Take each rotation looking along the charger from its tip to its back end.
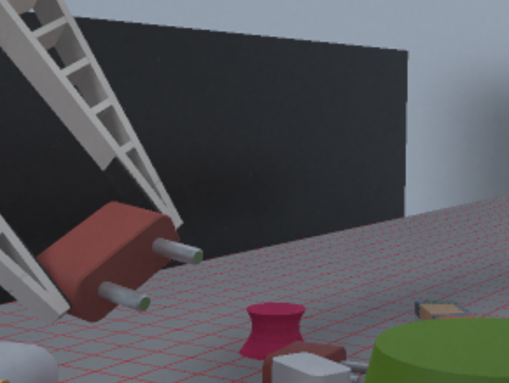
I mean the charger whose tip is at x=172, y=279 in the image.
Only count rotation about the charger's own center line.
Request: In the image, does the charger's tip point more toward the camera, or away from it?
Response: toward
